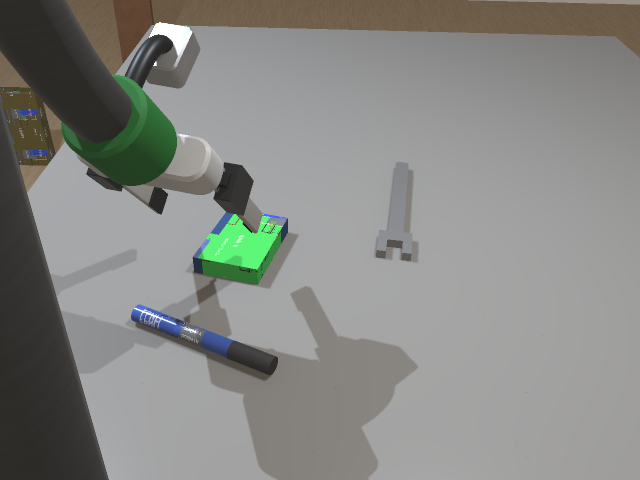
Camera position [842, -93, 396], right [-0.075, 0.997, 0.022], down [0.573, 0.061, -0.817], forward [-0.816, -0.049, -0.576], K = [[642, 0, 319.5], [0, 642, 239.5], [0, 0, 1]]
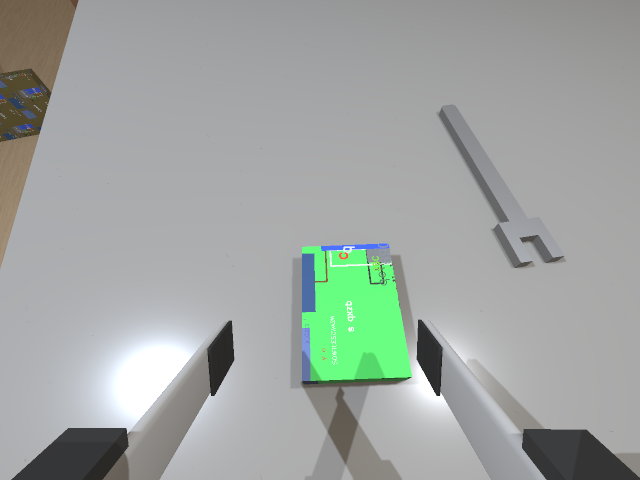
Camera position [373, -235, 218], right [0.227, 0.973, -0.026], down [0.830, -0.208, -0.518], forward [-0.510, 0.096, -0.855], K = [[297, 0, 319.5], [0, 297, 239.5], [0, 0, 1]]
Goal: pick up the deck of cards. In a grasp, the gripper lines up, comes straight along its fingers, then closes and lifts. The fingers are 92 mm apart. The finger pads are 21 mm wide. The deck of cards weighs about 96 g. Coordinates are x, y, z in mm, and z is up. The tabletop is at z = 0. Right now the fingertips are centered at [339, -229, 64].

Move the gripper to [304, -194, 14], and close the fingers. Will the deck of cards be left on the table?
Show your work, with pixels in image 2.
Open fingertips: [298, 295] and [427, 294]
Their height above the table: 14 mm
Way in: clear.
The fingers overlap it by 15 mm from their tips.
Width at the pads: 66 mm
Once gripped, the pads press on it head-on.
Weight: about 96 g
Center of mass: [349, 308]
The pads can hold that.
Answer: No

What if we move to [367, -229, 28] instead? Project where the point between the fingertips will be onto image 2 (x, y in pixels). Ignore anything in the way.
[337, 405]

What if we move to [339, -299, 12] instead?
[217, 385]
